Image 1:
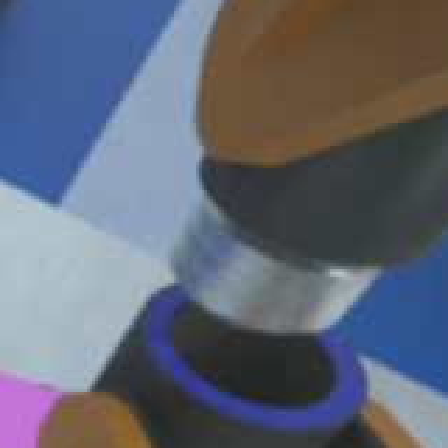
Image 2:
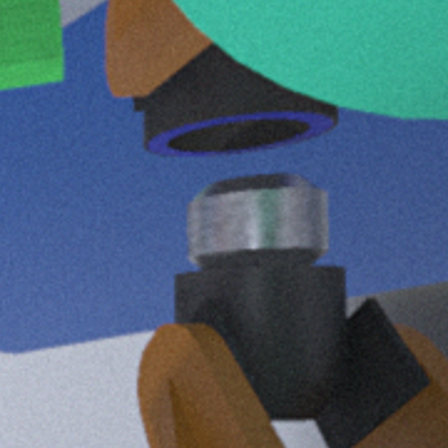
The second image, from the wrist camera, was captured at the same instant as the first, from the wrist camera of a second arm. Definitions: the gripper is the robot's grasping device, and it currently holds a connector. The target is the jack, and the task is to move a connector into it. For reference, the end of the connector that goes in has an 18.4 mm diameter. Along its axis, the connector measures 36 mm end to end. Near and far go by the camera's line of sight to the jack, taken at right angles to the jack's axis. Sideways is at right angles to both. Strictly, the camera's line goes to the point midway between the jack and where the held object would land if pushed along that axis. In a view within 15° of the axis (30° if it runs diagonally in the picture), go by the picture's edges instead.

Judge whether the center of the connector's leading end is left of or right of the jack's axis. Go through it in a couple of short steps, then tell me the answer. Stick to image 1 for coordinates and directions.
Tip at (240, 293), jack at (249, 349)
Gap along the axis ≈ 6.7 mm
Pushed straight in, it lands at (210, 333)
Its miss has a component of 41.2 px left
Scale that way ≈ 9.33 px/mm
Offset = 41.2 / 9.33 = 4.4 mm
So: left
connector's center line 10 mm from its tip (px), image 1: (290, 226)
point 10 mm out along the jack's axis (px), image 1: (299, 288)
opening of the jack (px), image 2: (235, 136)
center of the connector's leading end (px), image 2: (253, 182)
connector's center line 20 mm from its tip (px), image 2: (256, 311)
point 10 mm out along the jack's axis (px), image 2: (236, 201)
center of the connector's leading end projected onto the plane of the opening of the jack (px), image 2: (253, 140)
